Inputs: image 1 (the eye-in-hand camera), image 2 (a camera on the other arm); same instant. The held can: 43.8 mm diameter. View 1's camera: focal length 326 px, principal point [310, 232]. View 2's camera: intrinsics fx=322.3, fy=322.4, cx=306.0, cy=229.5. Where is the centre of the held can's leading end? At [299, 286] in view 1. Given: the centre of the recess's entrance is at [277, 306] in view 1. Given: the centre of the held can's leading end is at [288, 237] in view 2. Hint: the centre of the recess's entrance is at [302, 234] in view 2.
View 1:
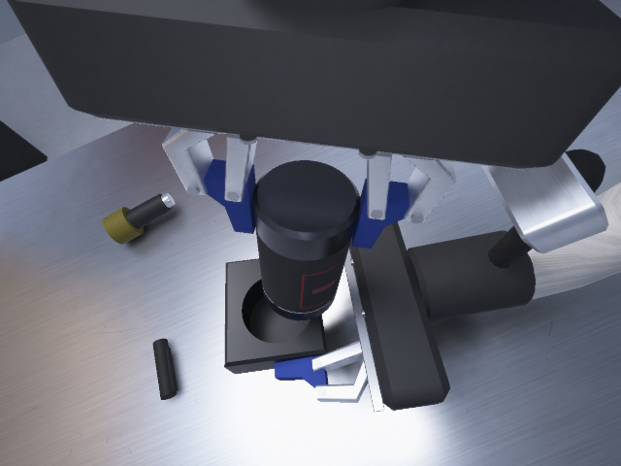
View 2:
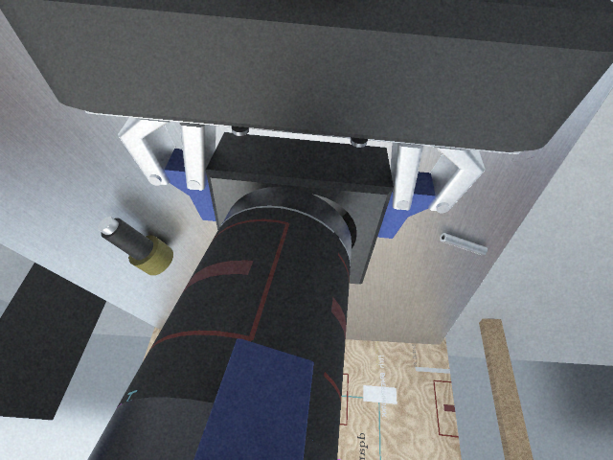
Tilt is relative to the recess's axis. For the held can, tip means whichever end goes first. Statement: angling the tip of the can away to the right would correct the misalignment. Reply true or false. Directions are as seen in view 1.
true
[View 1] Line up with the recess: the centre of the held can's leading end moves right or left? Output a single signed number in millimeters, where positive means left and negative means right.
16
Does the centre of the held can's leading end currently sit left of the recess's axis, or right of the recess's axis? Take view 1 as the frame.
right
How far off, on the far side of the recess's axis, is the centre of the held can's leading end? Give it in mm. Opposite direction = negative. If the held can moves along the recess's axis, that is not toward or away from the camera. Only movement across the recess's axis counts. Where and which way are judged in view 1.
2
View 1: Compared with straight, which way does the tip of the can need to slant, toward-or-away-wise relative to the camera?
Away from the camera
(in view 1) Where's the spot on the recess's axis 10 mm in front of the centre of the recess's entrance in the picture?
[275, 301]
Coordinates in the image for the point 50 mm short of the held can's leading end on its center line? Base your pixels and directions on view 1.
[303, 237]
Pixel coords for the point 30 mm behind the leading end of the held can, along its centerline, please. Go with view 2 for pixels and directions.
[267, 308]
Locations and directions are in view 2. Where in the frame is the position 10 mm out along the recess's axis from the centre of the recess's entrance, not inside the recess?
[300, 253]
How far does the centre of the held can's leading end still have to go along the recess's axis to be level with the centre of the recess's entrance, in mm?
17 mm
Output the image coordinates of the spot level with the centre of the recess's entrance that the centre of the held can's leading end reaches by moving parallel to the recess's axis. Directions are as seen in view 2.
[293, 205]
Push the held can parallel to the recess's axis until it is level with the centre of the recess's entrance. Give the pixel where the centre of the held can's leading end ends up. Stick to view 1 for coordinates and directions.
[301, 296]
